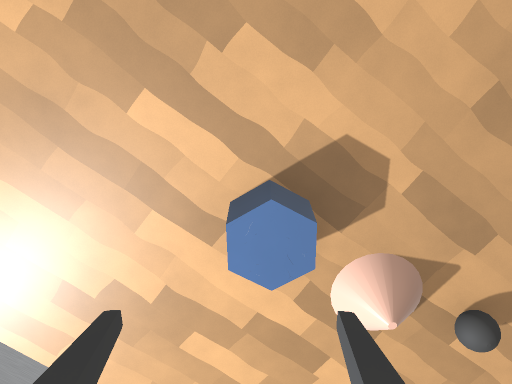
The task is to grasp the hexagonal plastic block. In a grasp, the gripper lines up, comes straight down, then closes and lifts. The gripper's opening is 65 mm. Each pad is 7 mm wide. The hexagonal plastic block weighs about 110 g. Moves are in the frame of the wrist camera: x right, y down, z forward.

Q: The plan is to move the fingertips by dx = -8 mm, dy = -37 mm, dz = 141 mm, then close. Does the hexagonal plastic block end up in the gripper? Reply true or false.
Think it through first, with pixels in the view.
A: Open fingertips: (184, 193) and (279, 193)
Their height above the table: 26 mm
Way in: a finger hits the hexagonal plastic block at (283, 205).
Answer: false

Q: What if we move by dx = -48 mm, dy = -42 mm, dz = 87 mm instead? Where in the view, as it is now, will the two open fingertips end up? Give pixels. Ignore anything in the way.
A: (91, 183) and (212, 184)

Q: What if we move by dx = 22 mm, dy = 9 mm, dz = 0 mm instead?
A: (192, 347) and (408, 348)

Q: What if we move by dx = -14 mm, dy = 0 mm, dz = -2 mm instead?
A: (74, 319) and (292, 320)

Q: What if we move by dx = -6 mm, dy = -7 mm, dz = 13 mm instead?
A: (116, 284) and (309, 285)

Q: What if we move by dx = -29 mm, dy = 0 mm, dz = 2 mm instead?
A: (29, 315) and (241, 316)

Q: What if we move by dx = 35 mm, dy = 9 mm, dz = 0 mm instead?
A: (236, 345) and (451, 347)
